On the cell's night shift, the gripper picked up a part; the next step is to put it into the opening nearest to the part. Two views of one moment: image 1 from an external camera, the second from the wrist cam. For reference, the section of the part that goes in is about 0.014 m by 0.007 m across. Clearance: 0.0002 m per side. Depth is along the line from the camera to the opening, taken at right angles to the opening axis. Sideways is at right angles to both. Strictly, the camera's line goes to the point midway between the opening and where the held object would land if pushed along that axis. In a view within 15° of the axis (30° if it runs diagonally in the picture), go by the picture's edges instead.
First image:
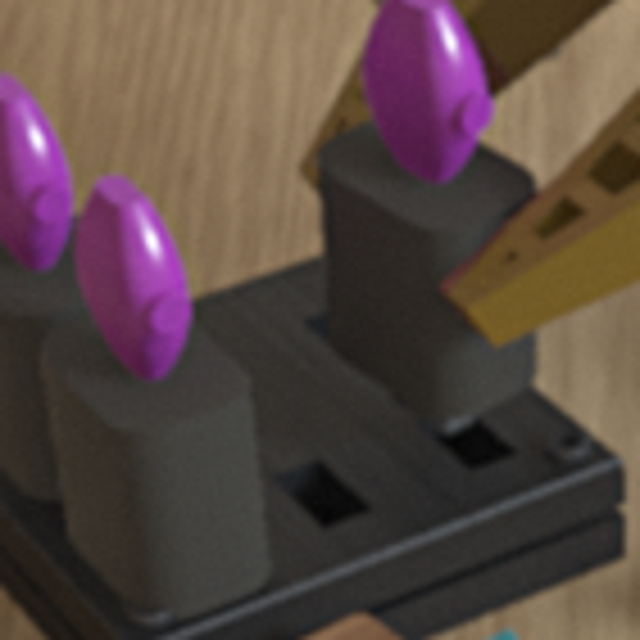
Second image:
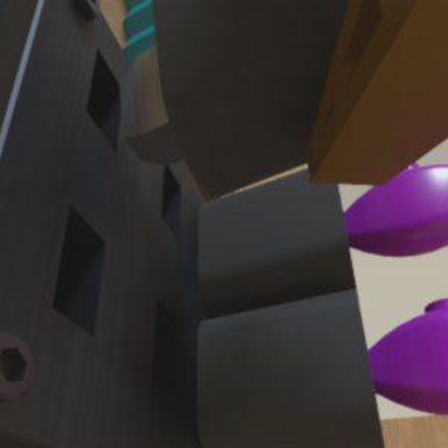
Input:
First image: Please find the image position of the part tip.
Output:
(434, 410)
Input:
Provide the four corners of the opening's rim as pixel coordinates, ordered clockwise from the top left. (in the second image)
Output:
(97, 47), (123, 91), (116, 153), (86, 111)
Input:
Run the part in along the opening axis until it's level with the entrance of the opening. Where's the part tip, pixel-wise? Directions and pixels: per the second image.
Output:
(113, 131)
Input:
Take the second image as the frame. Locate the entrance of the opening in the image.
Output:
(106, 100)
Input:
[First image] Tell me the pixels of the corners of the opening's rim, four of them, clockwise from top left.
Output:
(414, 421), (462, 403), (519, 453), (471, 472)
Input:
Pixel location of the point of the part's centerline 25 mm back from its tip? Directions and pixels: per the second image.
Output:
(304, 34)
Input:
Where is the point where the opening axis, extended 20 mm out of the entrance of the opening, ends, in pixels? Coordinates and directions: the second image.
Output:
(234, 34)
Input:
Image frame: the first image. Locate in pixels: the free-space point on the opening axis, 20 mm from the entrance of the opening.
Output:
(459, 310)
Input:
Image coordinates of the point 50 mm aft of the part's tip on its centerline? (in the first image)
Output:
(422, 83)
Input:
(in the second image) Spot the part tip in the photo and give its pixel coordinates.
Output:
(130, 122)
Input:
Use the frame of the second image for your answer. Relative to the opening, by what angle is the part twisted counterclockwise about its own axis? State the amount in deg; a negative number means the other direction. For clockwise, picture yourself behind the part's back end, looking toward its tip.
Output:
10.0
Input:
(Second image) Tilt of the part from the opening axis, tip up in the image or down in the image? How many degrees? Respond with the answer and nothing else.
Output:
down, 1.4 degrees
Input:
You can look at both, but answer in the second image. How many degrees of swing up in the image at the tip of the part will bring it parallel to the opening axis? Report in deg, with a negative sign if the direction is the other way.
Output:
1.4
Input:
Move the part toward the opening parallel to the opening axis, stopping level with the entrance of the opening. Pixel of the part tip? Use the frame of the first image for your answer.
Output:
(436, 429)
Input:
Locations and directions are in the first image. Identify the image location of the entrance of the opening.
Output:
(466, 437)
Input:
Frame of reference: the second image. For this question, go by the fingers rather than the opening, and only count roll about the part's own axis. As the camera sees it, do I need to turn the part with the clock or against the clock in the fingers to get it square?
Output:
with
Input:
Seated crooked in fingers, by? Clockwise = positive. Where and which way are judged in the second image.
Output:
-10.0°
